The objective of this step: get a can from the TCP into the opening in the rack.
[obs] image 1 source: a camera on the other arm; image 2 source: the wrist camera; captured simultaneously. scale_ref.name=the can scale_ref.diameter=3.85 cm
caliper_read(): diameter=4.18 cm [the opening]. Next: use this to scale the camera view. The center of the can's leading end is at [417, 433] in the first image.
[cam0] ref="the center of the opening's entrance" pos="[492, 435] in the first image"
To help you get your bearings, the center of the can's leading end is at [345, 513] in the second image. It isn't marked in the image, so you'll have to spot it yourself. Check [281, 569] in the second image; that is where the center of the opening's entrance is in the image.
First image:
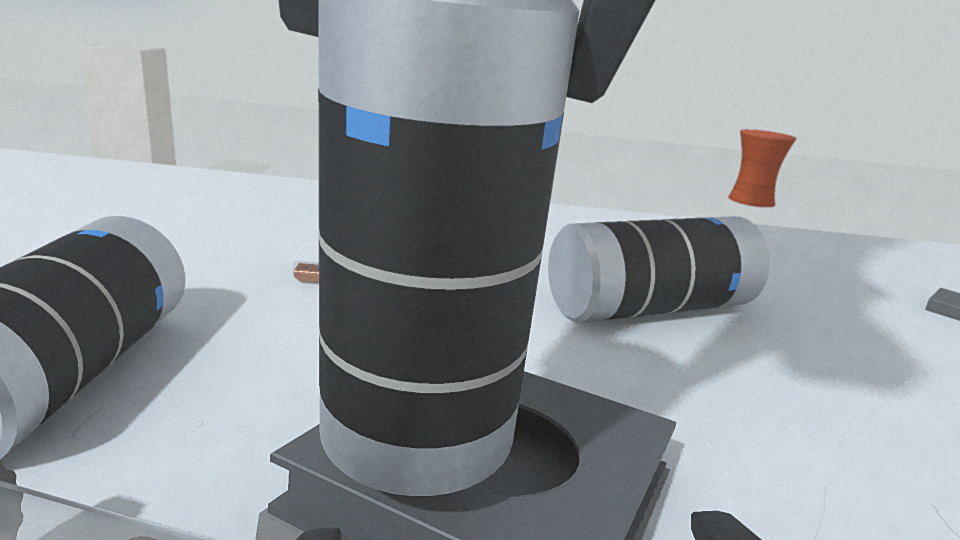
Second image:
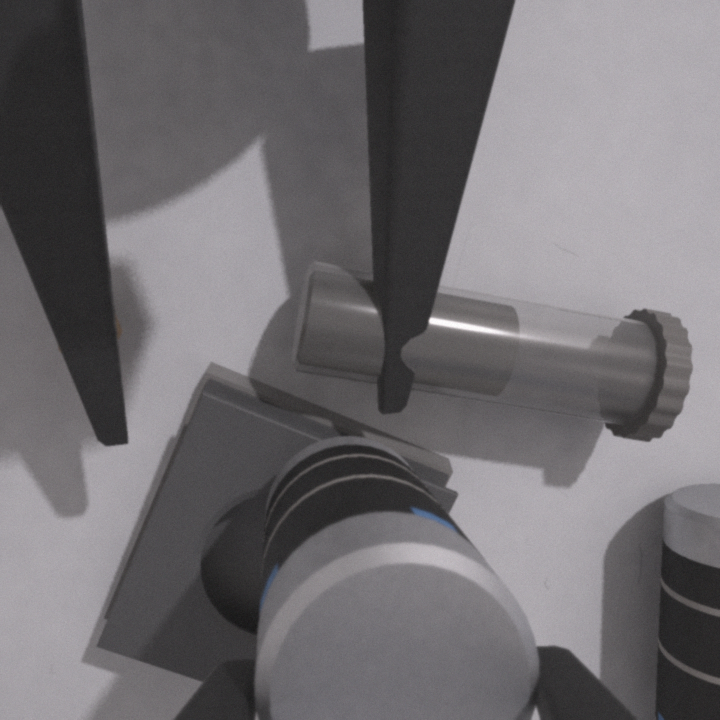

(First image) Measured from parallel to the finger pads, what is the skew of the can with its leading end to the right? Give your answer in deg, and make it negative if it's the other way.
7
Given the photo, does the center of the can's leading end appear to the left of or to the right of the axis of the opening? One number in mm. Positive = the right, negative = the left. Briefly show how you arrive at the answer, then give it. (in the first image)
Leading end at [417, 433], opening at [492, 435]
Gap along the axis ≈ 9.5 mm
Pushed straight in, it lands at [412, 473]
Its miss has a component of 73.4 px to the left
Scale that way ≈ 4.53 px/mm
Offset = 73.4 / 4.53 = 16.2 mm
=> -16.2
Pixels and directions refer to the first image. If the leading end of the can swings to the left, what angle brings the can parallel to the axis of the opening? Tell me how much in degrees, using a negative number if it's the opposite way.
1
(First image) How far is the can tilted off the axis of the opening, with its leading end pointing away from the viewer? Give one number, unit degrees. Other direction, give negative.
8
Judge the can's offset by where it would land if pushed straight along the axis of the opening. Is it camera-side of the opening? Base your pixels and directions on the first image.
Yes.
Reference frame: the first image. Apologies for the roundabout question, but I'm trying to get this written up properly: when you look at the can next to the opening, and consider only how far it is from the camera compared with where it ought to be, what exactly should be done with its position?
Move it farther from the camera
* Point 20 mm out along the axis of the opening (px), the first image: [504, 358]
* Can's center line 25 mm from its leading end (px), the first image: [425, 326]
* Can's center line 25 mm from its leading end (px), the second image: [356, 546]
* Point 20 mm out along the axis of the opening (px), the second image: [280, 610]
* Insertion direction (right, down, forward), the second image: [-0.08, -0.22, 0.97]
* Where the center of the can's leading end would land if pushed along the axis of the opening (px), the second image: [342, 497]
